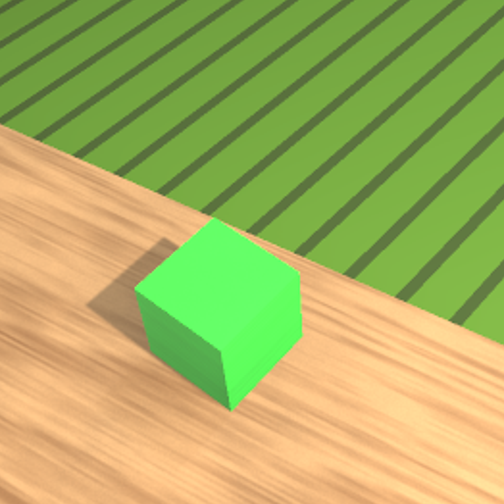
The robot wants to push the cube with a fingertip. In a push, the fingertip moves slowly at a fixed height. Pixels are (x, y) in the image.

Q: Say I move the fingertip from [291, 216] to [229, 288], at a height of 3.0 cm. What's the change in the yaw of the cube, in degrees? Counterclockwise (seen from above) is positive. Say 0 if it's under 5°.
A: 0
